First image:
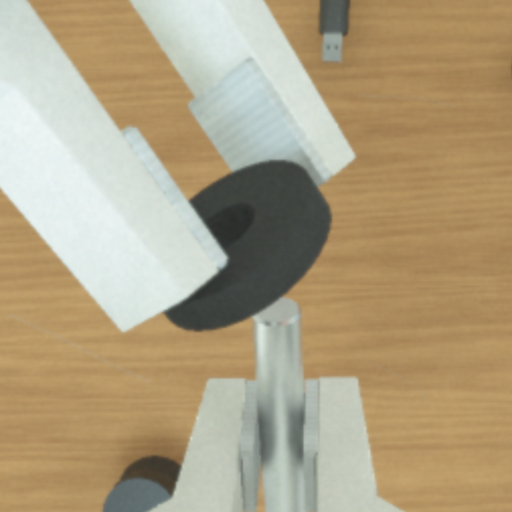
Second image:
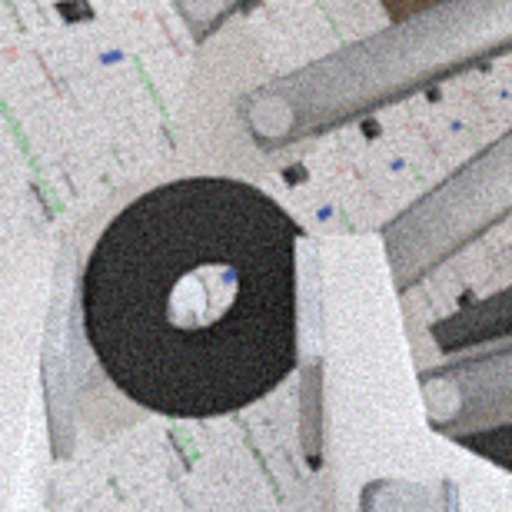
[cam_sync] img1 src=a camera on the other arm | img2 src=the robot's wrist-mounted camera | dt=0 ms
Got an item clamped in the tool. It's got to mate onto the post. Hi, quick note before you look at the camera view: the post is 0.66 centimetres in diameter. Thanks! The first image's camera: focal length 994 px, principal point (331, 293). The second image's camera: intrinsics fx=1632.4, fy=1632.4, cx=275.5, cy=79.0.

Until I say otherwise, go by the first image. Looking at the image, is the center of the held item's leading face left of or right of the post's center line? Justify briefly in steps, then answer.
Leading end at (246, 258), post at (276, 309)
Gap along the axis ≈ 16.4 mm
Pushed straight on, it lands at (254, 376)
Its miss has a component of 25.5 px left
Scale that way ≈ 8.08 px/mm
Offset = 25.5 / 8.08 = 3.2 mm
So: left
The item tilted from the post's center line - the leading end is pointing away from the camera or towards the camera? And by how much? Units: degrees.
4 degrees away
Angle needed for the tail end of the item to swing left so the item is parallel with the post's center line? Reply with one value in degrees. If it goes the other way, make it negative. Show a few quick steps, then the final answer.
Leading end at (246, 258)
10 mm back along its center line: (195, 191)
If it were straight, that would be at (241, 175)
The difference has a component of 46.6 px left
At about 9.72 px/mm, that's 46.6 / 9.72 = 4.8 mm
Its tail end leans asin(4.8 / 10) = 29° that way, so its leading end points right
So: -29
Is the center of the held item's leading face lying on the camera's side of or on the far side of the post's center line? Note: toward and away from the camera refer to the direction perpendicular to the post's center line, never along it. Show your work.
Leading end at (246, 258), post at (276, 309)
Gap along the axis ≈ 16.4 mm
Pushed straight on, it lands at (254, 376)
Its miss has a component of 65.6 px towards the camera
Scale that way ≈ 4.78 px/mm
Offset = 65.6 / 4.78 = 13.7 mm
So: camera's side
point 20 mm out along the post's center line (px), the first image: (269, 170)
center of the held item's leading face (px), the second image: (195, 287)
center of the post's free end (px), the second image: (72, 339)
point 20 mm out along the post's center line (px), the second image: (44, 349)
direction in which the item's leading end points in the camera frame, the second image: [-0.33, -0.25, 0.91]
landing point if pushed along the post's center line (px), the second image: (203, 285)
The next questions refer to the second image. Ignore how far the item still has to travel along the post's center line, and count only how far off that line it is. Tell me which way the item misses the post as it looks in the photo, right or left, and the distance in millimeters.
Right, 13.0 millimeters
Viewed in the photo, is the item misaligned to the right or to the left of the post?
Right
